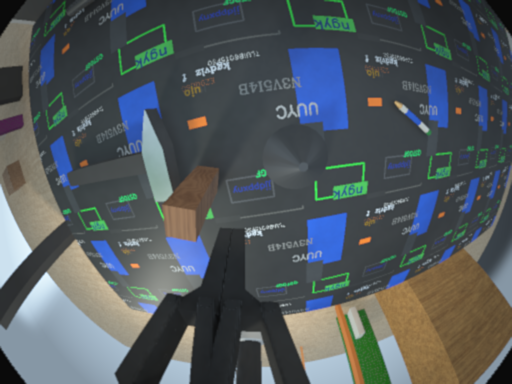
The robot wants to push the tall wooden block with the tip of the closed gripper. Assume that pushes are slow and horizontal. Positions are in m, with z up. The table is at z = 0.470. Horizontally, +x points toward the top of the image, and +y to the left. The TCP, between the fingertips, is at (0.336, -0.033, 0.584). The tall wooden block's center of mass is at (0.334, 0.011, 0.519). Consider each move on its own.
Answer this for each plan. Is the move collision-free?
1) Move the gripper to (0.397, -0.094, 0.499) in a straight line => Yes.
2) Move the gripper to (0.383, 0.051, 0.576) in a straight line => Yes.
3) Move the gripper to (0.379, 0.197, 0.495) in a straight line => No.
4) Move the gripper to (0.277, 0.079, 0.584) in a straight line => Yes.
